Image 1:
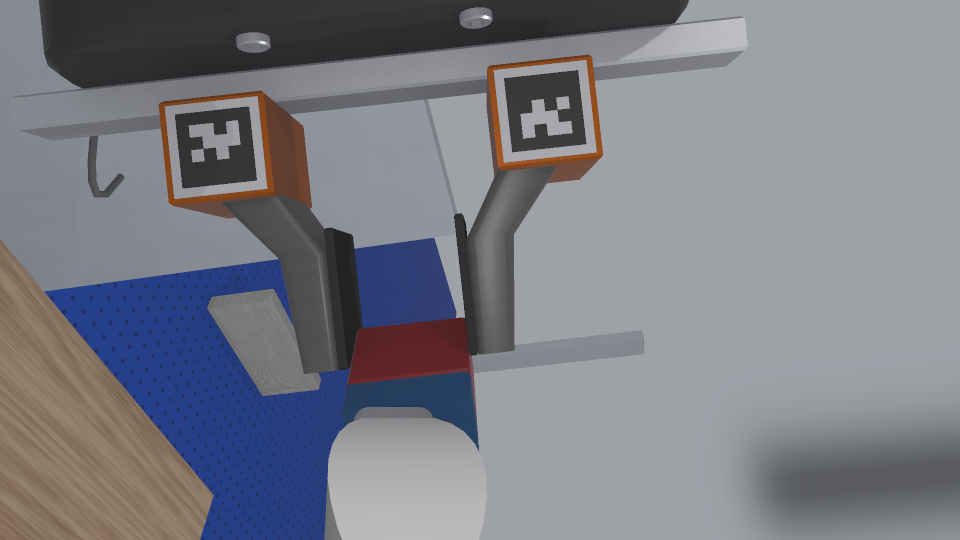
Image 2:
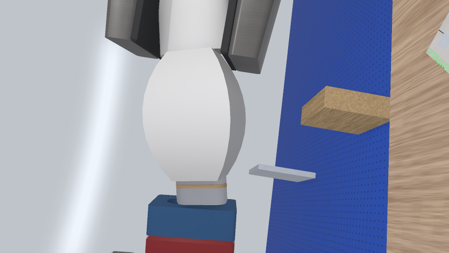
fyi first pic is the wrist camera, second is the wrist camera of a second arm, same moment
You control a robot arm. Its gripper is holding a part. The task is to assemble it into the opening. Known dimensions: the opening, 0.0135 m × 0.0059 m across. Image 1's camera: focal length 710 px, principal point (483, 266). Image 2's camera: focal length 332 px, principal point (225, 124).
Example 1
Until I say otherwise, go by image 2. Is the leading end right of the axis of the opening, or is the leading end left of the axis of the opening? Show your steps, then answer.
Leading end at (201, 203), opening at (194, 202)
Gap along the axis ≈ 1.1 mm
Pushed straight in, it lands at (201, 207)
Its miss has a component of 7.0 px right
Scale that way ≈ 4.26 px/mm
Offset = 7.0 / 4.26 = 1.6 mm
Answer: right
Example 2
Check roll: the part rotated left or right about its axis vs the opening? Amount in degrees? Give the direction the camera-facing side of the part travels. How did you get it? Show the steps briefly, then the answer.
Across its leading end, its midline runs from (179, 202) to (225, 203)
Matched to the opening, that would run from (177, 204) to (226, 201)
So it's rolled about 13° left
Answer: 13° left
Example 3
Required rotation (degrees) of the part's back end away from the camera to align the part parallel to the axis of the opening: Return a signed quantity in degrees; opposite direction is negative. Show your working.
Leading end at (201, 203)
30 mm back along its center line: (196, 71)
If it were straight, that would be at (210, 71)
The difference has a component of 0.3 px away from the camera
At about 0.71 px/mm, that's 0.3 / 0.71 = 0.4 mm
Its back end leans asin(0.4 / 30) = 1° that way, so its leading end points toward the camera
Answer: -1
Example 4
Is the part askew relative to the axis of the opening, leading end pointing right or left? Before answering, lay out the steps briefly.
Leading end at (201, 203)
30 mm back along its center line: (196, 71)
If it were straight, that would be at (210, 71)
The difference has a component of 14.5 px left
At about 4.38 px/mm, that's 14.5 / 4.38 = 3.3 mm
Its back end leans asin(3.3 / 30) = 6° that way, so its leading end points right
Answer: right
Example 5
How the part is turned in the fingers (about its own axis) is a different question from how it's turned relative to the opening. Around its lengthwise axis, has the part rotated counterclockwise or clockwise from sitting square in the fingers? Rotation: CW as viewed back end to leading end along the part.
clockwise
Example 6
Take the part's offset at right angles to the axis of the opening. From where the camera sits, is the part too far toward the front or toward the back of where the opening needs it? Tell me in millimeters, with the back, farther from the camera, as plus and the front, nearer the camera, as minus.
-5.0 mm
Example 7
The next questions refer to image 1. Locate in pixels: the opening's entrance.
(411, 436)
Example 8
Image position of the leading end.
(393, 417)
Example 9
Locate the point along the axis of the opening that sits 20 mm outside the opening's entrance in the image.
(406, 539)
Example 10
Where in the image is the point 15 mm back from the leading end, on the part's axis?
(399, 490)
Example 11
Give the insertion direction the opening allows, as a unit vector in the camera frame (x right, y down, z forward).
[-0.05, -0.47, 0.88]
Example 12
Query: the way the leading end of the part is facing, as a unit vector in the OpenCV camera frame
[-0.16, -0.46, 0.87]
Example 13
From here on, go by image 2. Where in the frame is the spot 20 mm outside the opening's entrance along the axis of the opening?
(200, 119)
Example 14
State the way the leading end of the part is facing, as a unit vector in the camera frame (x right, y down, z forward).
[0.05, 1.00, -0.01]
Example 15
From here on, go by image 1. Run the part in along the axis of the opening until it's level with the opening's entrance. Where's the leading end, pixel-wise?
(394, 412)
